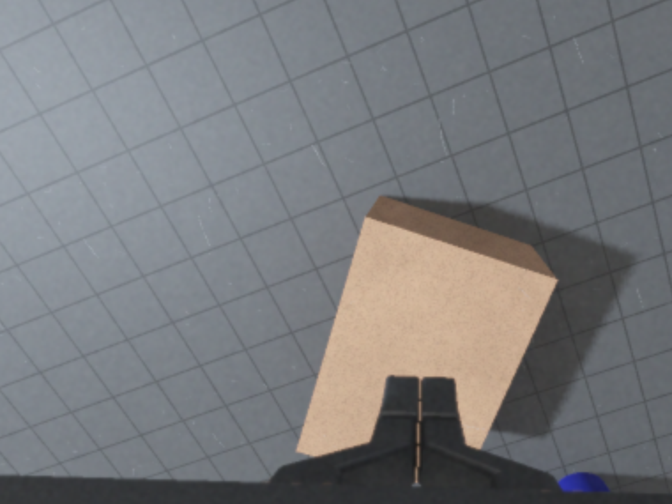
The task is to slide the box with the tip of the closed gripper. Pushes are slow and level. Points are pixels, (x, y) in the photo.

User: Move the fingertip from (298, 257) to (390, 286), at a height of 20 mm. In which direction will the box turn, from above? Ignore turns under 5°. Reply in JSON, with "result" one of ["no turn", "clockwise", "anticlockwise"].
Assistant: {"result": "clockwise"}
